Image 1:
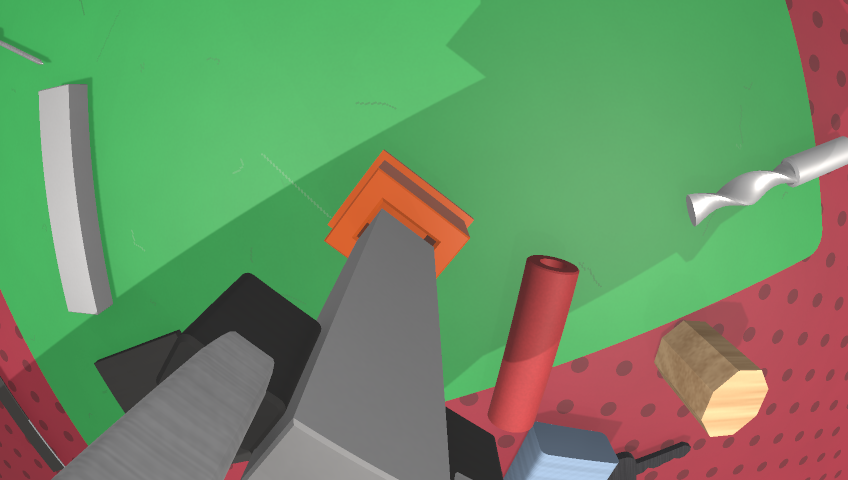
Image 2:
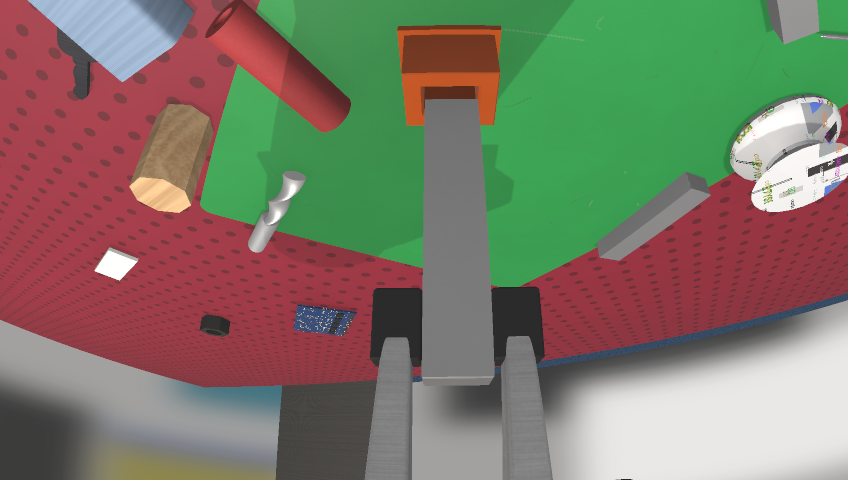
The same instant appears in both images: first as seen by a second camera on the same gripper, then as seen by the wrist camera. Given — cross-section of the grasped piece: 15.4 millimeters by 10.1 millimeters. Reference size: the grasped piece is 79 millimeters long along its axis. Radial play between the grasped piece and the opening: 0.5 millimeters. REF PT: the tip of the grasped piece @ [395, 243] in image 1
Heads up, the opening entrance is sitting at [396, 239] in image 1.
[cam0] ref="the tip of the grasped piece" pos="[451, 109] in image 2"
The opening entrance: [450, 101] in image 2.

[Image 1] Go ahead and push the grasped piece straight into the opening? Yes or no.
Yes. It's lined up and straight, so guide it straight in.
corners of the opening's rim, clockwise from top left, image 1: [382, 201], [436, 242], [408, 275], [356, 237]
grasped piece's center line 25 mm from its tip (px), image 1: [387, 280]
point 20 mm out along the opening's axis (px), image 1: [390, 265]
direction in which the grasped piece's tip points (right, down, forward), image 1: [0.00, -0.26, 0.96]
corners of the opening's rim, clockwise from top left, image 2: [423, 88], [478, 88], [476, 113], [424, 113]
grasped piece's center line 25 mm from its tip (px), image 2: [453, 178]
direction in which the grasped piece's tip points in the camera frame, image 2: [0.01, -0.89, 0.46]
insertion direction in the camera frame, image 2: [0.01, -0.89, 0.46]
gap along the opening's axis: 3.7 mm
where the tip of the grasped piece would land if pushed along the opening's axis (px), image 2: [450, 101]
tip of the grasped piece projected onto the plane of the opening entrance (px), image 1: [396, 239]
